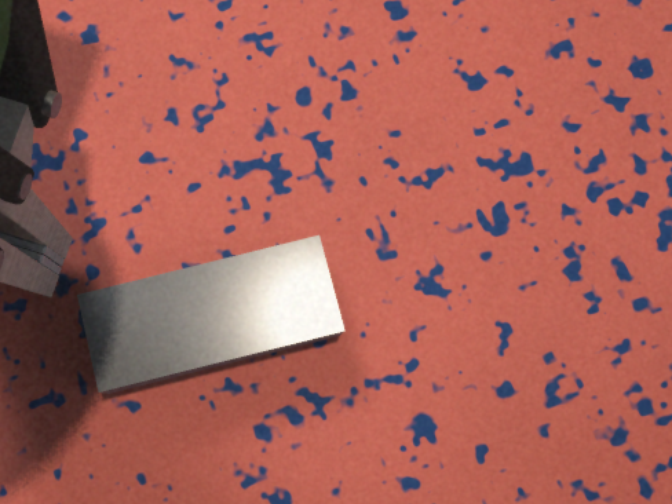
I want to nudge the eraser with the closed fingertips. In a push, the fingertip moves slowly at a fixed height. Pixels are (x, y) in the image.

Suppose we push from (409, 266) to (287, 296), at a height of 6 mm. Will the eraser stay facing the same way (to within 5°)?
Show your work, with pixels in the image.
In the image, it goes mostly left.
The center of mass is at (212, 315).
The push's line passes through the center of mass.
Pushing left, through the center of mass, slides it with almost no turn.
Answer: Yes
